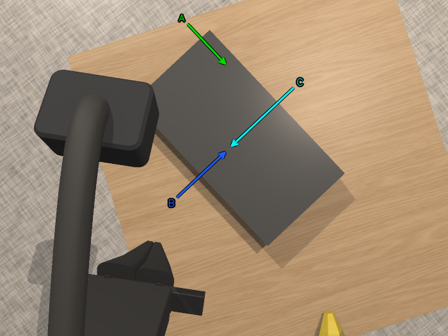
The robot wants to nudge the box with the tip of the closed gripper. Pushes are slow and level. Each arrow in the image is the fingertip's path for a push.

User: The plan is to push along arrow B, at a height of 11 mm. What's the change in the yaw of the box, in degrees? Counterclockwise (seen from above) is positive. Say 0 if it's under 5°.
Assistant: 0
